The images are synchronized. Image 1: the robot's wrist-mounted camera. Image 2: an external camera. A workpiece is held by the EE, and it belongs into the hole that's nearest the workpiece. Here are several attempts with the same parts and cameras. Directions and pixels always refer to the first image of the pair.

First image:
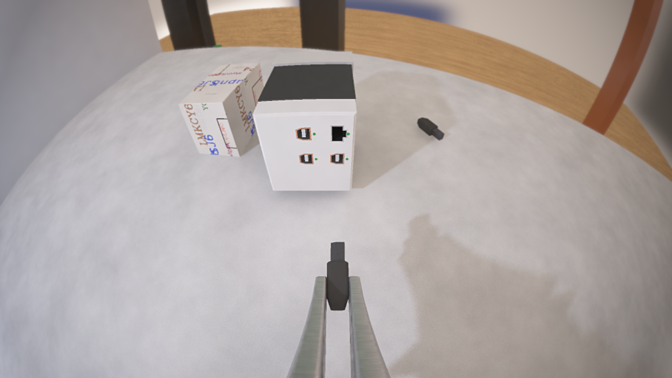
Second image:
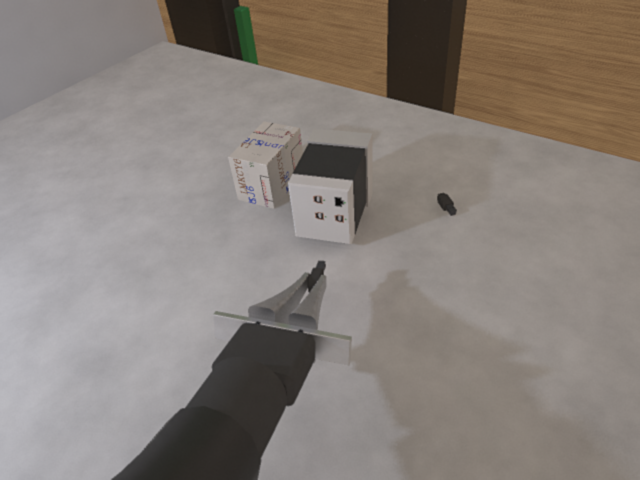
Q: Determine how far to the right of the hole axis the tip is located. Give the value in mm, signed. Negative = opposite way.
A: 0.0

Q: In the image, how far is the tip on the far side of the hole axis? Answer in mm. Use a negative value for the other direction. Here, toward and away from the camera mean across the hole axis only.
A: 0.0
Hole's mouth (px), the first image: [337, 158]

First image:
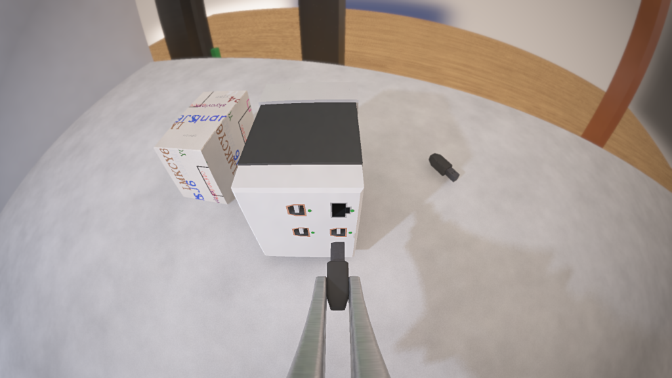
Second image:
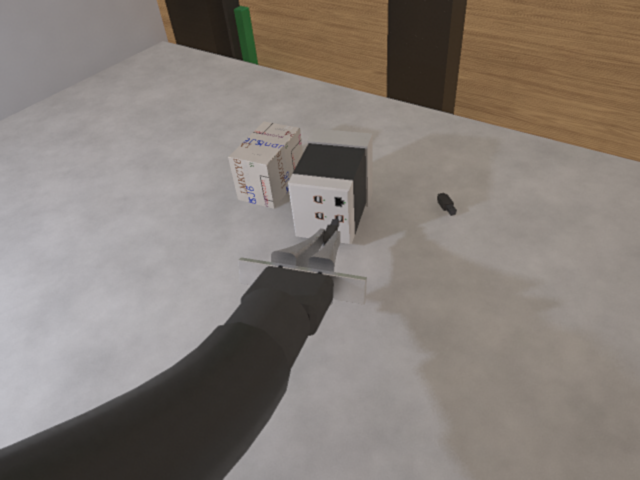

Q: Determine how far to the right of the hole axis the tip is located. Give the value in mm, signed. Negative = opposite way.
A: -0.5

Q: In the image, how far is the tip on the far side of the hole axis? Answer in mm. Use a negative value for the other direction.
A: -5.1
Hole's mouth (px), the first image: [338, 232]

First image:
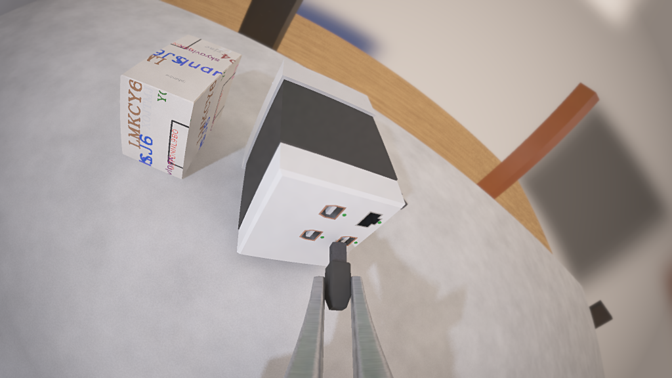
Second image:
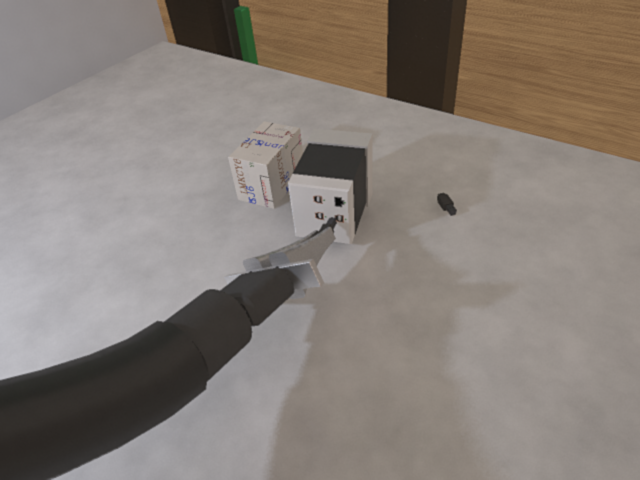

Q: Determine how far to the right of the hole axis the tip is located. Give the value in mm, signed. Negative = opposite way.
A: -4.7

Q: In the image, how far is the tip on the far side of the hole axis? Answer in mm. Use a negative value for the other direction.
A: -3.5
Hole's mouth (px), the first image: [345, 240]

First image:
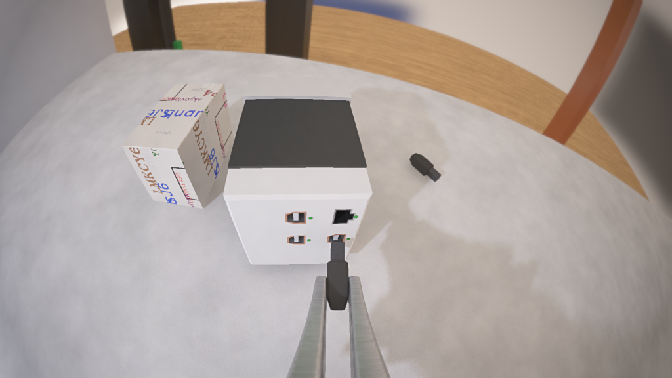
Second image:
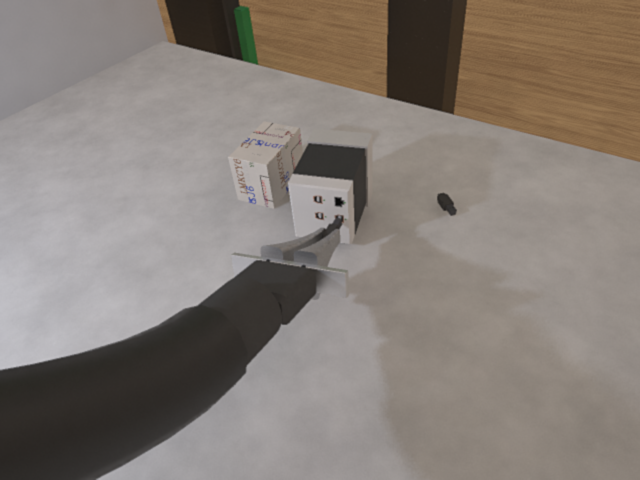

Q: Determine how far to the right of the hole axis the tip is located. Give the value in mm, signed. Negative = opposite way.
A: 0.3

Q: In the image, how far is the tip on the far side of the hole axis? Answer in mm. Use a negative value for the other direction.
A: 0.1
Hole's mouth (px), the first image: [336, 238]

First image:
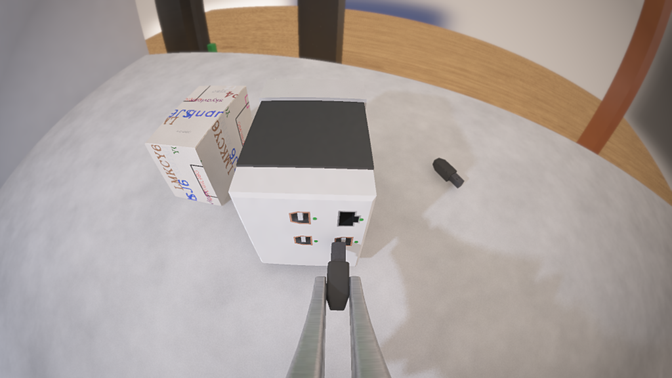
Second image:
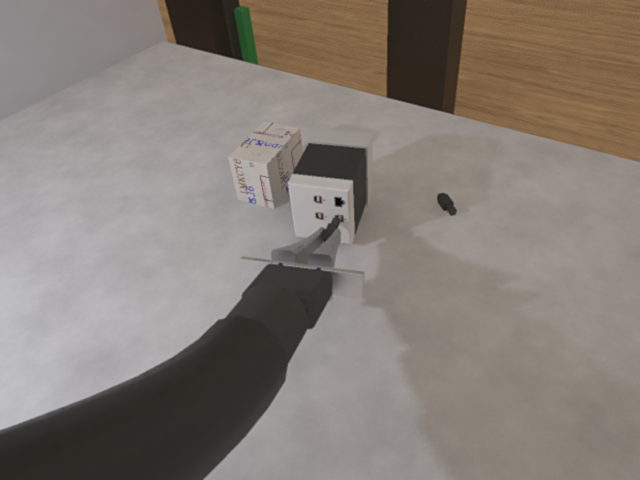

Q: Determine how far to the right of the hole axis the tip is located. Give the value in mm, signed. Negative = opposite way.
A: -2.8

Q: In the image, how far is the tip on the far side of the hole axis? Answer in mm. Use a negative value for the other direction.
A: 1.2
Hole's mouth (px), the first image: [343, 241]

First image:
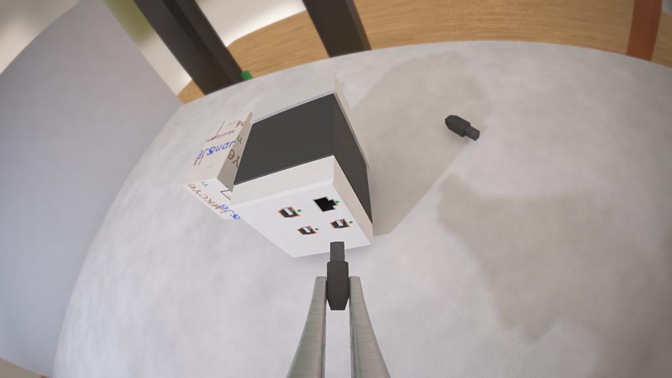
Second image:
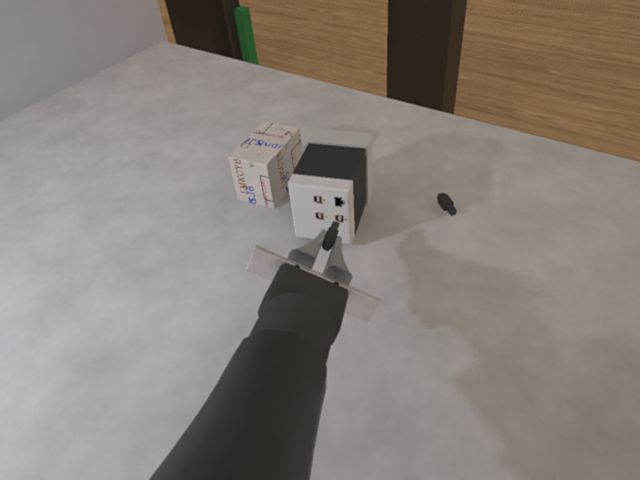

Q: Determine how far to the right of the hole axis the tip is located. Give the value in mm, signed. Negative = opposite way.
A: -1.7

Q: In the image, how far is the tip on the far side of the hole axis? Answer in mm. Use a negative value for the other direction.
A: -5.5
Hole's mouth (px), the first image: [339, 224]
